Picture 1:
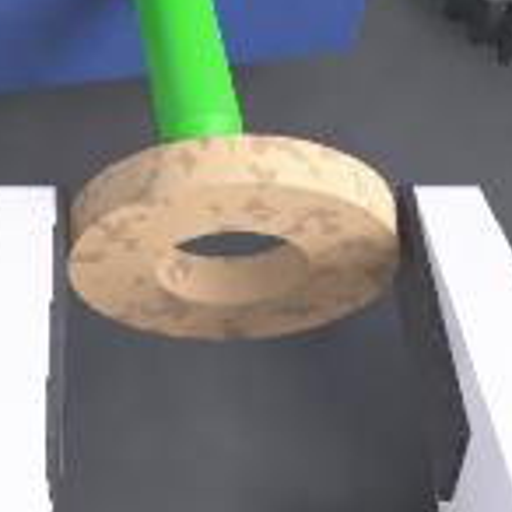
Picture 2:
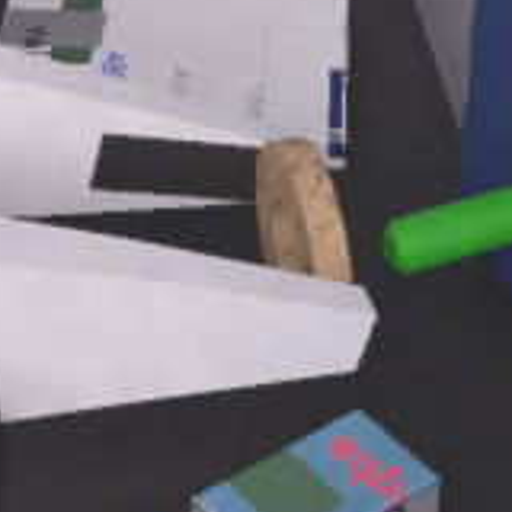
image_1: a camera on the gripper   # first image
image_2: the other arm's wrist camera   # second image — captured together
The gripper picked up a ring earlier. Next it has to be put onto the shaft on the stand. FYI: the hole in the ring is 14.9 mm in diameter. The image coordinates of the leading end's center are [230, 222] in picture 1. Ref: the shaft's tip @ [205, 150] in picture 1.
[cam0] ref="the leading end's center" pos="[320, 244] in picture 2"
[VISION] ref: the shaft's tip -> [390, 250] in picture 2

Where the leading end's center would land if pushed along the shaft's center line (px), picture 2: [391, 224]
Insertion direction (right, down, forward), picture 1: [-0.15, -0.85, 0.51]
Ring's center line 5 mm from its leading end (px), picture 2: [287, 251]

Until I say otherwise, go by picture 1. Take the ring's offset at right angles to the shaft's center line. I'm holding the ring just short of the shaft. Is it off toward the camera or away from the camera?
It's off toward the camera.

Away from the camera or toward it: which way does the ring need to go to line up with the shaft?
away
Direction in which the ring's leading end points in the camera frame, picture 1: [0.00, -0.86, 0.51]

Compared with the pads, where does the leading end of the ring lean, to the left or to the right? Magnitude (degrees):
0.0 degrees
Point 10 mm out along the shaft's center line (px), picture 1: [223, 231]

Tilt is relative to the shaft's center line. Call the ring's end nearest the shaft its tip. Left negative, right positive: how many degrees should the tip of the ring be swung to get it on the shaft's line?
-8.4°

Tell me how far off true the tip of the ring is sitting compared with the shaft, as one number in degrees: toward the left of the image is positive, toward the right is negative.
-8.4°
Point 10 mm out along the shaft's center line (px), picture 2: [330, 267]

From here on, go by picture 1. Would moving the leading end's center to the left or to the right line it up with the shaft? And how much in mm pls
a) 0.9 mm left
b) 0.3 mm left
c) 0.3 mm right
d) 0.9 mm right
a
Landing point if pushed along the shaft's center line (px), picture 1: [208, 124]
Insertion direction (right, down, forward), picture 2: [0.89, -0.29, 0.36]

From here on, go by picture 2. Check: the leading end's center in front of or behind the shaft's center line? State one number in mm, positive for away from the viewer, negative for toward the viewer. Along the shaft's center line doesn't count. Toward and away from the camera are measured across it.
-3.2

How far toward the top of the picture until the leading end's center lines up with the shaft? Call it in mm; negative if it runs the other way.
-3.6
